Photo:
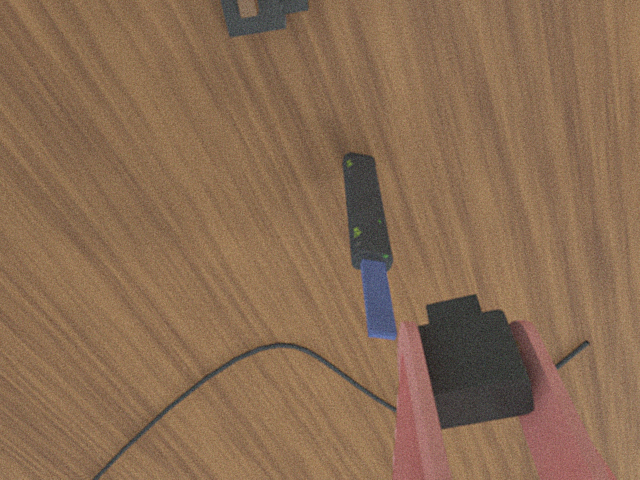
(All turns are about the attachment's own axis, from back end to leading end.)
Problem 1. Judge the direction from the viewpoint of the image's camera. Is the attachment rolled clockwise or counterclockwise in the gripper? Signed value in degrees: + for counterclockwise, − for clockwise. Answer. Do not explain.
+18
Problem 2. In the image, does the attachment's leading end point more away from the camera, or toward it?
Away
